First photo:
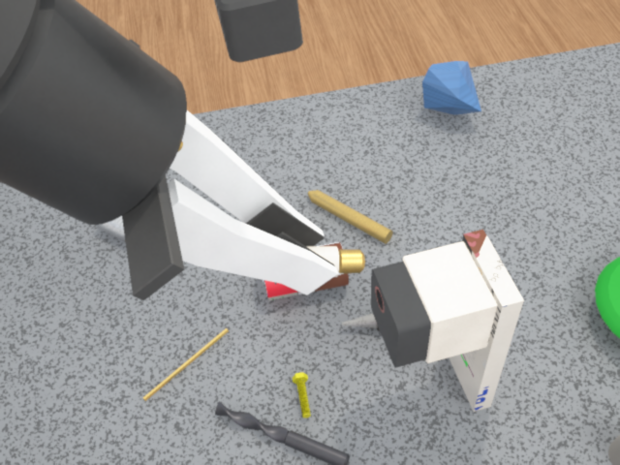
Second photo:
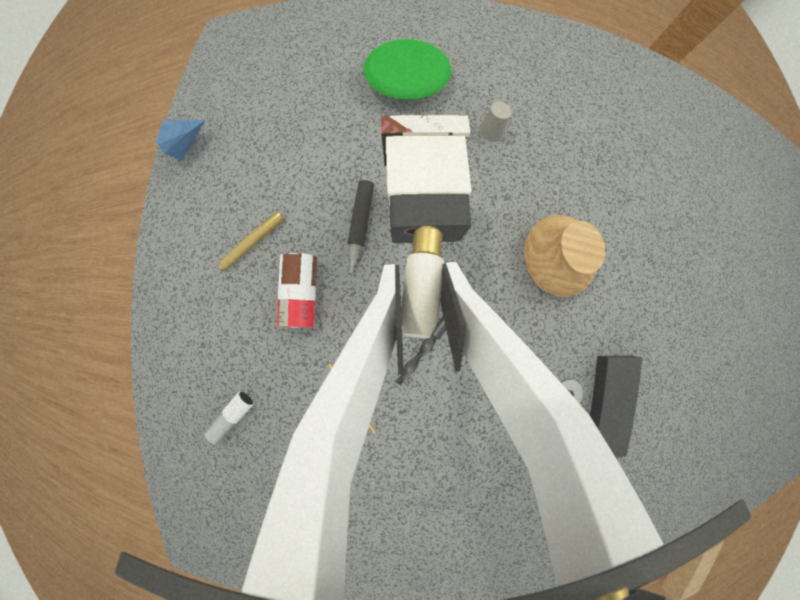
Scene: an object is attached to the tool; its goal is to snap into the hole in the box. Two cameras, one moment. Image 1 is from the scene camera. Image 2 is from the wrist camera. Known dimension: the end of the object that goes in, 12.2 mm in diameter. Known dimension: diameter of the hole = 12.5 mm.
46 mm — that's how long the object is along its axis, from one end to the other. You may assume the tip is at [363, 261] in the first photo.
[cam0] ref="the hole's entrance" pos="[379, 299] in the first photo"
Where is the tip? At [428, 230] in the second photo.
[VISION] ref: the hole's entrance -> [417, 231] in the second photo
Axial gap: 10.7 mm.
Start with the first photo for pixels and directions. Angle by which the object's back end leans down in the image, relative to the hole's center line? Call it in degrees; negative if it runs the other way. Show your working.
Tip at [363, 261]
10 mm back along its center line: [344, 261]
If it were straight, that would be at [344, 266]
The difference has a component of 4.4 px up in the image
At about 1.96 px/mm, that's 4.4 / 1.96 = 2.2 mm
Its back end leans asin(2.2 / 10) = 13° that way, so its tip points down in the image
Answer: -13
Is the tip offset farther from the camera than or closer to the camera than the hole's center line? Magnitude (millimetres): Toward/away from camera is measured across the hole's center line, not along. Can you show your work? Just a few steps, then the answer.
The first photo: tip at [363, 261], hole at [379, 299]
The second photo: tip at [428, 230], hole at [417, 231]
Let g be the gap along the axis, d the offset away from the first photo's camera, and s the offset downward in the first photo
s ≈ -22.0 mm
In the first photo it looks 3.1 mm out along the axis: 0.98 g + 0.2 d + 0.01 s = 3.1
In the second photo it looks 5.0 mm across the axis (right is positive): -0.61 d + 0.79 s = 5.0
Solving: g = 10.9 mm, d = -36.7 mm
Answer: 36.7 mm closer
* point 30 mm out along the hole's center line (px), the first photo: [328, 312]
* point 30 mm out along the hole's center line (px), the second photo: [419, 283]
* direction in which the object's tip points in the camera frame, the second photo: [0.12, -0.97, 0.21]
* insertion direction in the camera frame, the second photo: [-0.04, -1.00, 0.05]
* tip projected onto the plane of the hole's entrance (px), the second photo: [427, 207]
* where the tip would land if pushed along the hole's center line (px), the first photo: [383, 256]
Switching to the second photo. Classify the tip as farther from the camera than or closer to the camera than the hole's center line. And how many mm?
42.3 mm closer
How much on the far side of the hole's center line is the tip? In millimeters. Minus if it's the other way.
-42.3
